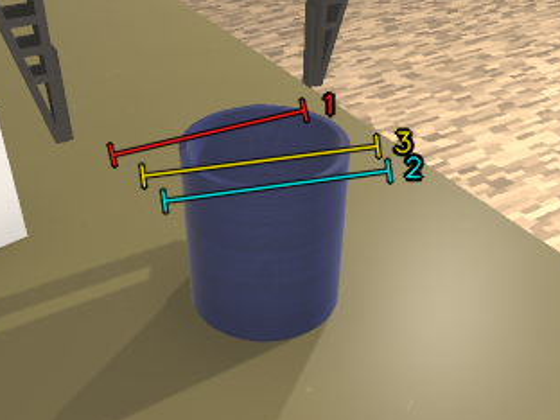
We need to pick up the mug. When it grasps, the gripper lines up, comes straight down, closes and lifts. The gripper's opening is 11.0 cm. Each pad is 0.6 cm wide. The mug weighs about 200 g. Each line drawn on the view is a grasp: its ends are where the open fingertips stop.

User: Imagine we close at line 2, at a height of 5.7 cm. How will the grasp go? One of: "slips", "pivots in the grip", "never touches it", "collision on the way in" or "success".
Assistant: success
